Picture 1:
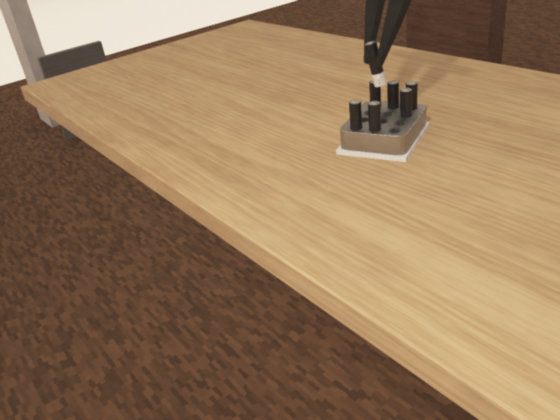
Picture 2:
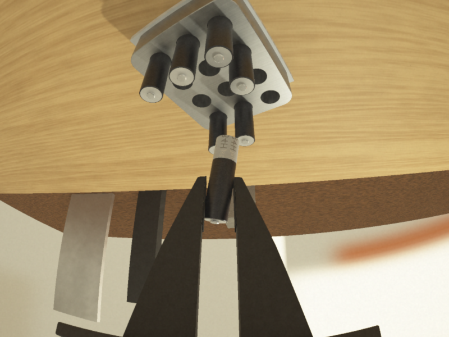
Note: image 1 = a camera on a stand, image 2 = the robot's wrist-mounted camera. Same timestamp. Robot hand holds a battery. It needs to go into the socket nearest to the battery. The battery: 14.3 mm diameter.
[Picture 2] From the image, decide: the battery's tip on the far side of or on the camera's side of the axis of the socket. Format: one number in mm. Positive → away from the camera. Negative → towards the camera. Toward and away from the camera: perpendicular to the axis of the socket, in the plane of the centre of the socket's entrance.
0.0
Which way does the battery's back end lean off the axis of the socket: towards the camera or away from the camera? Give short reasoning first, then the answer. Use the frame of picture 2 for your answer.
Tip at x=228, y=140
50 mm back along its center line: x=214, y=220
If it were straight, that would be at x=228, y=218
The difference has a component of 3.9 px away from the camera
At about 0.55 px/mm, that's 3.9 / 0.55 = 7.1 mm
Its back end leans asin(7.1 / 50) = 8° that way, so its tip points towards the camera
Final answer: away
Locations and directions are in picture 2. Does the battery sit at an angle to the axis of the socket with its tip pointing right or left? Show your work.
Tip at x=228, y=140
50 mm back along its center line: x=214, y=220
If it were straight, that would be at x=228, y=218
The difference has a component of 13.9 px left
At about 1.86 px/mm, that's 13.9 / 1.86 = 7.5 mm
Its back end leans asin(7.5 / 50) = 9° that way, so its tip points right
Final answer: right
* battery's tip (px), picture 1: x=380, y=84
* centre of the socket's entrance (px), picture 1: x=381, y=121
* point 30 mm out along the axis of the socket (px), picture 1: x=380, y=97
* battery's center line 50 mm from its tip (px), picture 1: x=370, y=42
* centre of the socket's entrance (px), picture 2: x=227, y=89
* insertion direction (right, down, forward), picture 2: [0.00, -0.88, 0.48]
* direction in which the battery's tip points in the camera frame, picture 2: [0.15, -0.93, 0.35]
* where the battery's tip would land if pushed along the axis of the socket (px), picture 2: x=227, y=89
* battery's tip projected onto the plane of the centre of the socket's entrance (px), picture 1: x=381, y=121
